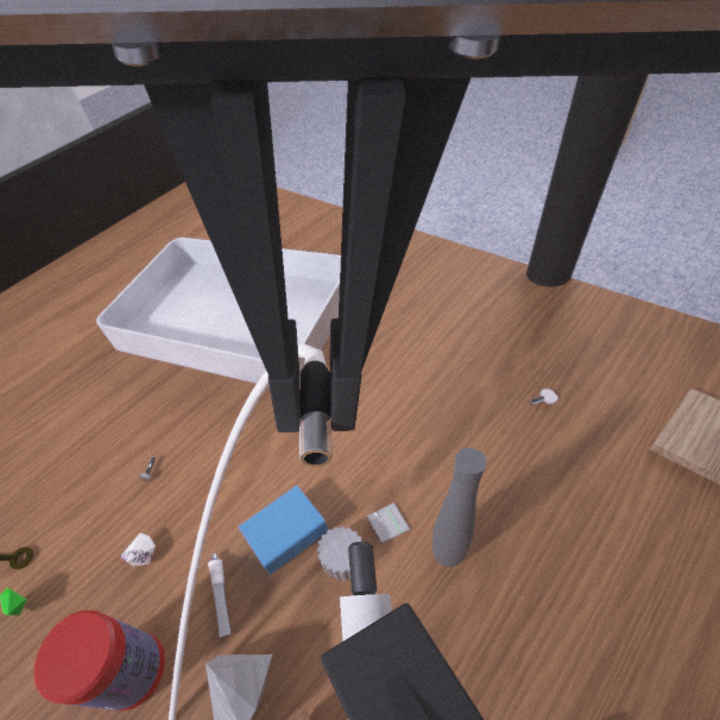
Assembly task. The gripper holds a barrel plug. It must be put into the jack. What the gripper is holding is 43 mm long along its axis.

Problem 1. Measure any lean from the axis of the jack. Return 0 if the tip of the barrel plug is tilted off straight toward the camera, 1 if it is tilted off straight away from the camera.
0

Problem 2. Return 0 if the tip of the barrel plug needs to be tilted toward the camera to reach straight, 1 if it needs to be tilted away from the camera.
1

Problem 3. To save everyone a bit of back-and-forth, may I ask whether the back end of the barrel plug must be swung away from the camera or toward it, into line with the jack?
Toward

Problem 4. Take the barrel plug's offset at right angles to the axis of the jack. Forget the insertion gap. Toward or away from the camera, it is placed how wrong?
Too much toward the camera

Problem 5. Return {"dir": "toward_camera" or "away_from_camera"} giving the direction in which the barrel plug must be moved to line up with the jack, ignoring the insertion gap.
{"dir": "away_from_camera"}

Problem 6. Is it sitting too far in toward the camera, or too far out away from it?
Too far in toward the camera

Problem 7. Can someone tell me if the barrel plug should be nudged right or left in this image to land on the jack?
It should be nudged left.

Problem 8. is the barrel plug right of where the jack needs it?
yes

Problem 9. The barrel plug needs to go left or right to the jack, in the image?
Left
